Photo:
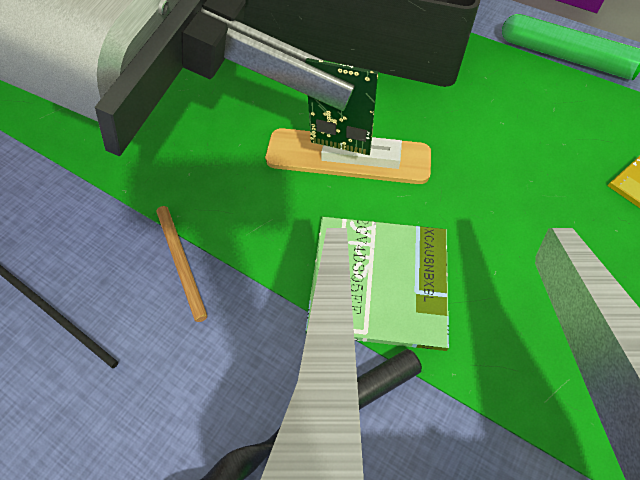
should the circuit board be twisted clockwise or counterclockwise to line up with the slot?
counterclockwise

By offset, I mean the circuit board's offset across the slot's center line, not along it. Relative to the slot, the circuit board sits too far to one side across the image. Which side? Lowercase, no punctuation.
left

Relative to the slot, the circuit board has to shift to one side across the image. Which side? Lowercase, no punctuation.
right

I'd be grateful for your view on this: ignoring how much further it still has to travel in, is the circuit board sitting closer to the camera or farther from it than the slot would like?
closer

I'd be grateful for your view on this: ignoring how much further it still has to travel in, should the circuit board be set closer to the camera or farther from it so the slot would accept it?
farther
